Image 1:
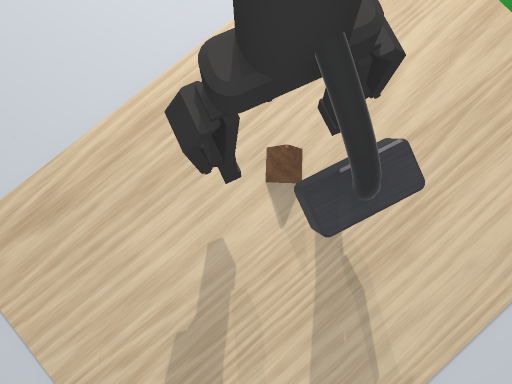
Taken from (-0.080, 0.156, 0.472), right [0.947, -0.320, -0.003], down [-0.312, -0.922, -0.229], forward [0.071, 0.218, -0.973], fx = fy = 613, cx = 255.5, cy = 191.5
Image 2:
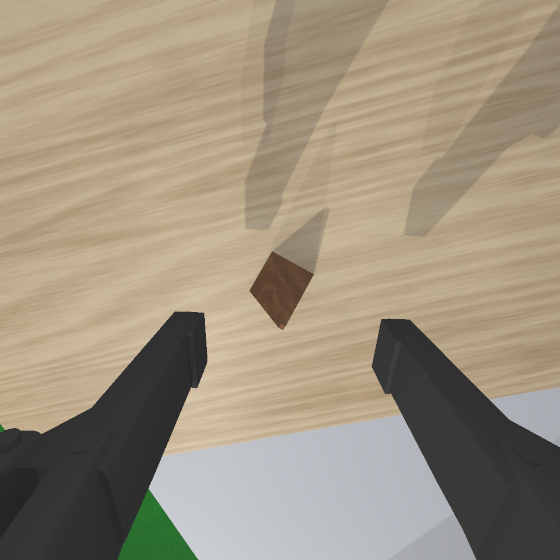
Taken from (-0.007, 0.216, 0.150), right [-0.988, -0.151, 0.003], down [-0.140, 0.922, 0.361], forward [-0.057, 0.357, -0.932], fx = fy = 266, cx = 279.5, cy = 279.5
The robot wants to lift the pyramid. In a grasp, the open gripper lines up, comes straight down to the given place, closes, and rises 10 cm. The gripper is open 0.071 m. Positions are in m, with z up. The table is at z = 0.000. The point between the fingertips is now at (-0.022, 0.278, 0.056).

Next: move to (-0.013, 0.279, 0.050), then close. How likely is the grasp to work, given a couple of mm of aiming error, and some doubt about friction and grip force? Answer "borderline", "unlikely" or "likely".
borderline

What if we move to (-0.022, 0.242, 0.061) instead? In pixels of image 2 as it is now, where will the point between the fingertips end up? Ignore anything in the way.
(309, 260)

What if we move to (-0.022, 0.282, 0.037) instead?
(288, 325)

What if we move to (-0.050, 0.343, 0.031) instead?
(318, 413)
